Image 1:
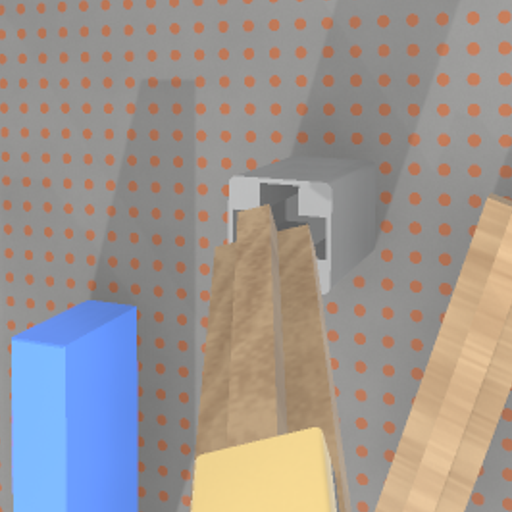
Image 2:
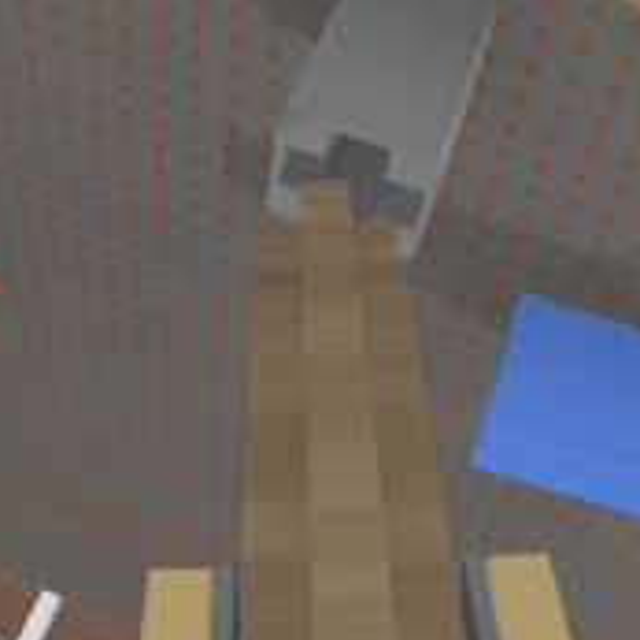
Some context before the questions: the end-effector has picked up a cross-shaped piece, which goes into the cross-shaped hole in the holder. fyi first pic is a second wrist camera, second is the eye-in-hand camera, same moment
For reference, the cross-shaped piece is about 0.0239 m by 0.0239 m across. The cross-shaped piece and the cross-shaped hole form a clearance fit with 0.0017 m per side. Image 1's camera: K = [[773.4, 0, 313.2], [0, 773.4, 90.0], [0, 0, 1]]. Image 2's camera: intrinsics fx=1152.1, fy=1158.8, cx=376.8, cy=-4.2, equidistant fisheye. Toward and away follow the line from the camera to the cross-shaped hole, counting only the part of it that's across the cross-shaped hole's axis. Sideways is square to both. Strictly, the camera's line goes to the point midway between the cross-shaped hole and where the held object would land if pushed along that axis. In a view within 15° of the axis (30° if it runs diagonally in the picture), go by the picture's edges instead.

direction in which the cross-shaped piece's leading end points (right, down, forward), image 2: [-0.07, -0.33, 0.94]
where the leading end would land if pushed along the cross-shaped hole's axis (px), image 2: (352, 179)
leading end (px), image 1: (265, 249)
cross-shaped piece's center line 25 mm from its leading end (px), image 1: (266, 307)
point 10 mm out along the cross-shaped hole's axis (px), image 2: (332, 228)
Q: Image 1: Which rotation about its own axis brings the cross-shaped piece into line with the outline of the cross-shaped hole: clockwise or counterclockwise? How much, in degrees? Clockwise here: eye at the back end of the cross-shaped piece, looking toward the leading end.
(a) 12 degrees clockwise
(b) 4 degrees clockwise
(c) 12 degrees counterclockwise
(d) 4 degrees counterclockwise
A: a
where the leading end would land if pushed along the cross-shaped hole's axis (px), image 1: (288, 235)
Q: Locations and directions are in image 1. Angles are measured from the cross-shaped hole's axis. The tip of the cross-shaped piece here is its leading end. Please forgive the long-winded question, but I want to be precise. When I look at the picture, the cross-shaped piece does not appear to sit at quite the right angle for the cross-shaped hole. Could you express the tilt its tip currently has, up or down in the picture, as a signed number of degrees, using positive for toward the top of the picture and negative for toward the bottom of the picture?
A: +26°
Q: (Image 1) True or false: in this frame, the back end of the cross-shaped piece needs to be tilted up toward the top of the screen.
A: True
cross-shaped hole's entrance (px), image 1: (278, 234)
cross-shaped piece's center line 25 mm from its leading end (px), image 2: (330, 326)
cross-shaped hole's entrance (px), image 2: (349, 188)
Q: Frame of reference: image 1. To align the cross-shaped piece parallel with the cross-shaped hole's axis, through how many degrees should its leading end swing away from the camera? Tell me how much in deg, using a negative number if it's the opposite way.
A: -11
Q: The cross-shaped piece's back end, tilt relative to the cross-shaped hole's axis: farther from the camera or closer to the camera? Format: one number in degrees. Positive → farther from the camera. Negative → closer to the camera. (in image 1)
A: -11
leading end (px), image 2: (325, 242)
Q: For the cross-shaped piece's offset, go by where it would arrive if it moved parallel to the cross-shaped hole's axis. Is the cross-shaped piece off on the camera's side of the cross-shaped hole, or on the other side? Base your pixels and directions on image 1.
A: the camera's side
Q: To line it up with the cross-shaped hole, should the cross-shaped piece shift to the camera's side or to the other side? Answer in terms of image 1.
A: the other side
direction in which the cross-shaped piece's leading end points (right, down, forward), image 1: [-0.07, -0.33, 0.94]
